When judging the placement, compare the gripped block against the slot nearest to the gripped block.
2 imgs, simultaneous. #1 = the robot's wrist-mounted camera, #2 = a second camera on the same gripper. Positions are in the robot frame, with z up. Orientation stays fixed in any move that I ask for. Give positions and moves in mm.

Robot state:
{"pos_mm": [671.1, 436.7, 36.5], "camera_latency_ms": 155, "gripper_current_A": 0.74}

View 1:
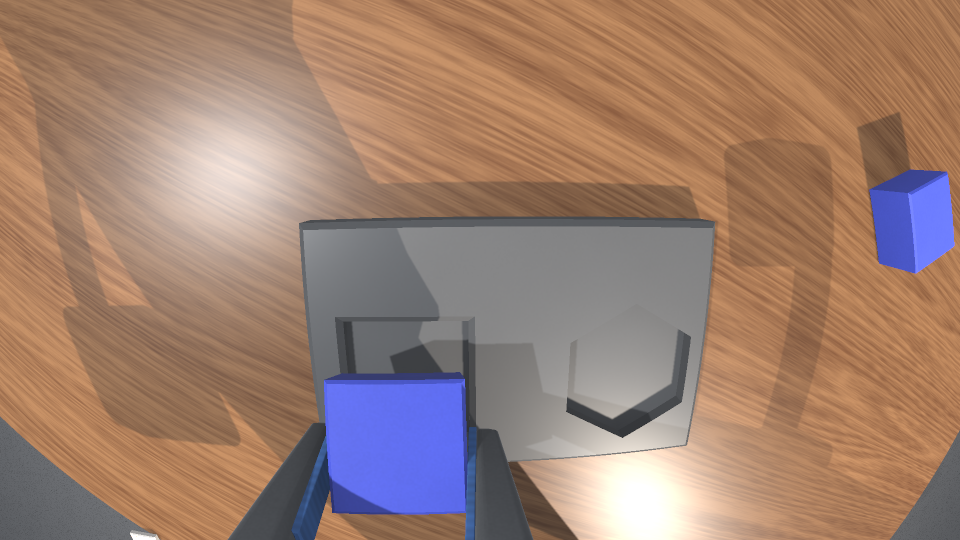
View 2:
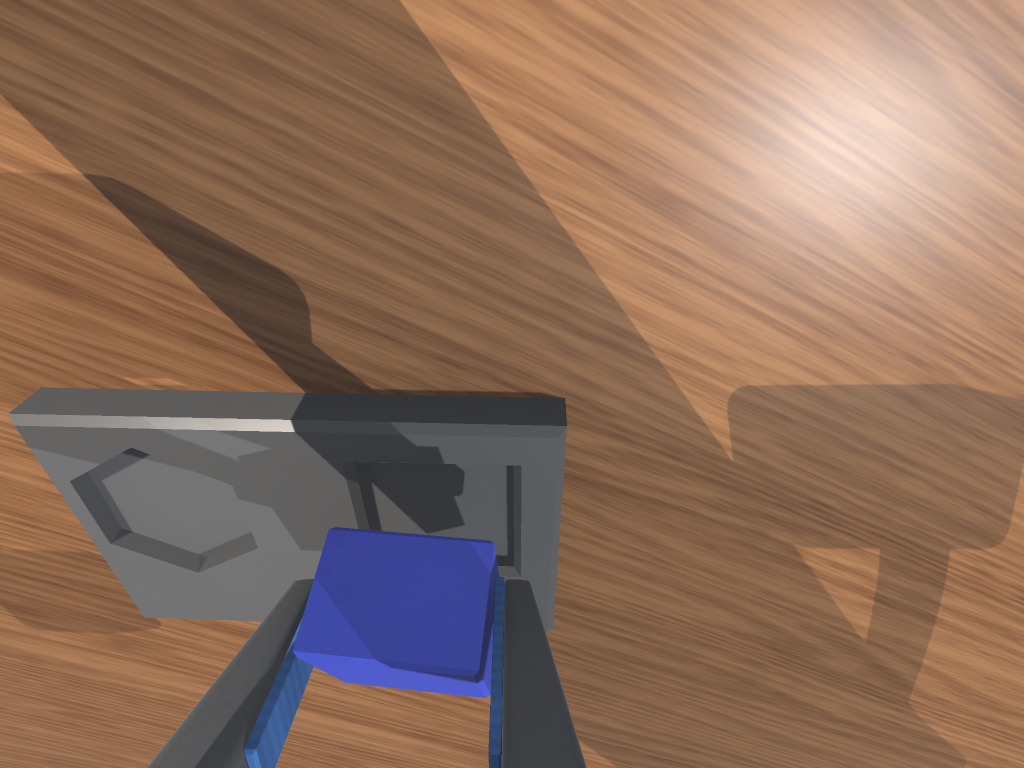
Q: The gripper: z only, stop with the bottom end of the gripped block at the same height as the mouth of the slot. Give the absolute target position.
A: [671.1, 436.7, 19.7]
